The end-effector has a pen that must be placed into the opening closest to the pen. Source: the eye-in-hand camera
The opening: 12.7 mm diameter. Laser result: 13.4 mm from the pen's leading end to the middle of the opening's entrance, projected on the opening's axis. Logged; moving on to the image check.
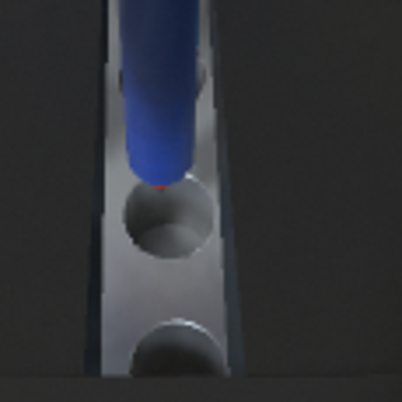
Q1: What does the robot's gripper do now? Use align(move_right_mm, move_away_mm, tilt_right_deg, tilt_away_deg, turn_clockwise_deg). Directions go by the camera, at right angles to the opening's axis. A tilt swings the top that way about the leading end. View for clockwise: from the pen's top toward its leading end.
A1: align(1.0, 1.1, 0, 0, 0)
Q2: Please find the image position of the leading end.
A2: (161, 187)
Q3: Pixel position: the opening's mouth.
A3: (169, 214)
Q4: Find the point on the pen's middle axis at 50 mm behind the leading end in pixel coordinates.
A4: (158, 13)
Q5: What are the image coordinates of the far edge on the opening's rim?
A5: (168, 172)
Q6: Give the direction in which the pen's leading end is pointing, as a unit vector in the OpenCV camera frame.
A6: [0.03, 0.50, 0.86]
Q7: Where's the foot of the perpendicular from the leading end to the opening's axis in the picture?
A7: (169, 179)
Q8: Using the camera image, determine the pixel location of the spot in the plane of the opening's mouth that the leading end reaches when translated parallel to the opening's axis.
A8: (161, 222)
